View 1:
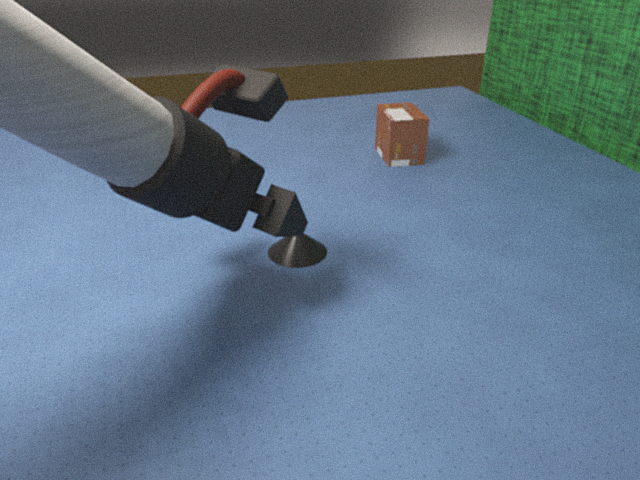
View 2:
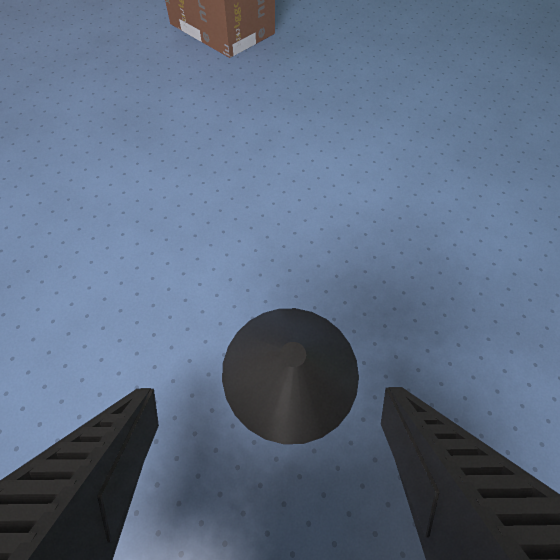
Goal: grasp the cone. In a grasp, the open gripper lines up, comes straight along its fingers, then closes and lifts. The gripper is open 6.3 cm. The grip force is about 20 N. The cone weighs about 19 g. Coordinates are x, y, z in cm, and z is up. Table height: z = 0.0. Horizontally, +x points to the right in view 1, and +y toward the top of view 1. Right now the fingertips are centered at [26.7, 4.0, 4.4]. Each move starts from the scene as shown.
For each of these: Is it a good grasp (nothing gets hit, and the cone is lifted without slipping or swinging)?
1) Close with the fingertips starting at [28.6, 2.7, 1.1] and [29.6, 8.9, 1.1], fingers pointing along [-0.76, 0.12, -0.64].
No
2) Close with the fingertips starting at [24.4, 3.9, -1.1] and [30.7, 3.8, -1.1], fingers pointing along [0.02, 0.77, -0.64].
No
